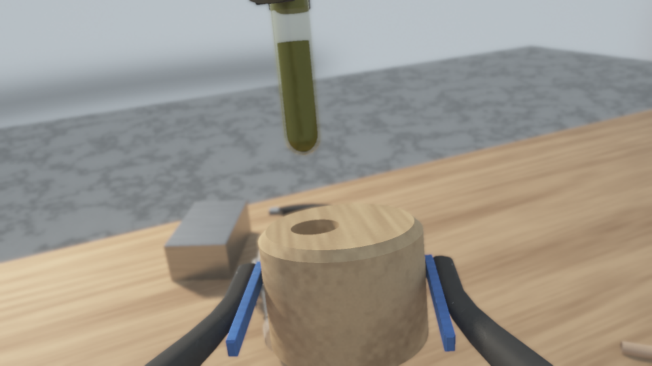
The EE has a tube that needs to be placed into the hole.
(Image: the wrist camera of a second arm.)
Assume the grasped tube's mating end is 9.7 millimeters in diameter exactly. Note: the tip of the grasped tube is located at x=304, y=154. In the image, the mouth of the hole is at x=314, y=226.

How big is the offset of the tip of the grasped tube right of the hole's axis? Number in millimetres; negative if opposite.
-0.8
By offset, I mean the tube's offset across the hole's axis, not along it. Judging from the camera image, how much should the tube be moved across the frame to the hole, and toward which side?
0.8 mm toward the right
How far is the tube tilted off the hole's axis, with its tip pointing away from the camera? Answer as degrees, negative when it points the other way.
0
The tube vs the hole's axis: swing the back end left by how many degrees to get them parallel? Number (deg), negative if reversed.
0
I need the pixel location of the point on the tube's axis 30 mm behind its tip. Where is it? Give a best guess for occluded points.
x=292, y=38
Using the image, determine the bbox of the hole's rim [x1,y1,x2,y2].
[290, 219, 339, 234]
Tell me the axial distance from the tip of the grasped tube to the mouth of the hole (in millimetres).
20.8 mm
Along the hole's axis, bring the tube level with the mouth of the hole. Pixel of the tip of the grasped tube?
x=312, y=228
